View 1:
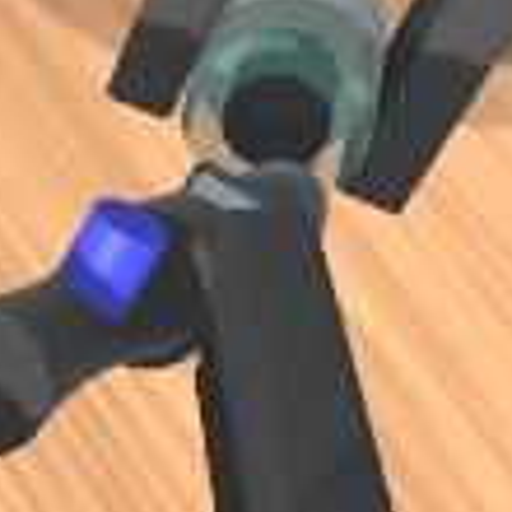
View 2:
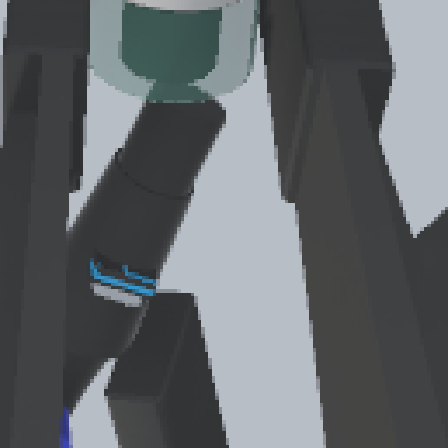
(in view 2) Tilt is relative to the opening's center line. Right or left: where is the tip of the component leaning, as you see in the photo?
right
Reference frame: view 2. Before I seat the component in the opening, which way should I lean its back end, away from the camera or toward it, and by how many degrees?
Away from the camera, by 11 degrees.
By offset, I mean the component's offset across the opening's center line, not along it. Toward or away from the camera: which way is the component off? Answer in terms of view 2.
Away from the camera
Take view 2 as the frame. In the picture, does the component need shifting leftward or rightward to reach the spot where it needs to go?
It needs shifting leftward.
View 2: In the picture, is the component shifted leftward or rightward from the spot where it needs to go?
It's shifted rightward.
